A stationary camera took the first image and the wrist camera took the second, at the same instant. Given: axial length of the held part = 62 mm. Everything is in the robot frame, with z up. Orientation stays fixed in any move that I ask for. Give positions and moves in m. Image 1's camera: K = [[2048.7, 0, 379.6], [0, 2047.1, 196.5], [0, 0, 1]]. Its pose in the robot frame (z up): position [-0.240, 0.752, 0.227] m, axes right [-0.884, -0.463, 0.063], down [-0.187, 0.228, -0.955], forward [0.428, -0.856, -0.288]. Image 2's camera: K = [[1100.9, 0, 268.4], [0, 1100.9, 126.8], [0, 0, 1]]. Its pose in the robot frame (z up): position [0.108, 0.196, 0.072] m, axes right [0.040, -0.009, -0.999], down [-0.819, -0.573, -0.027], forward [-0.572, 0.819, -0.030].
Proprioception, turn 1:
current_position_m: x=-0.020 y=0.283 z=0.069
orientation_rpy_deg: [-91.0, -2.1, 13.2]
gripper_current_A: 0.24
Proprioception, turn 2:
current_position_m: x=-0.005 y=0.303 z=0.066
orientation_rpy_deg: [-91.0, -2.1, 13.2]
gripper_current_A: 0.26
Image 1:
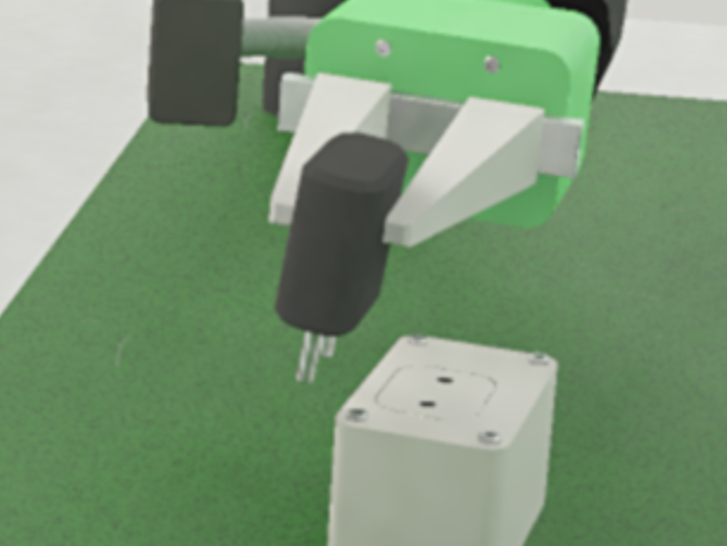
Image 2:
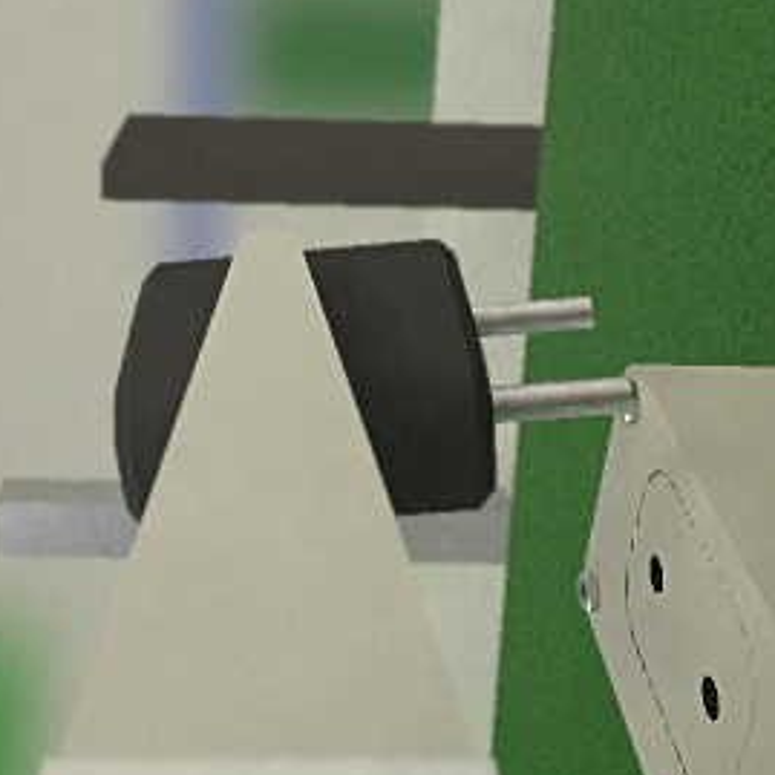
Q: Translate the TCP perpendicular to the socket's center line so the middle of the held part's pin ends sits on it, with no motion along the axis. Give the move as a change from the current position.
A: x=-0.026 y=-0.023 z=0.000
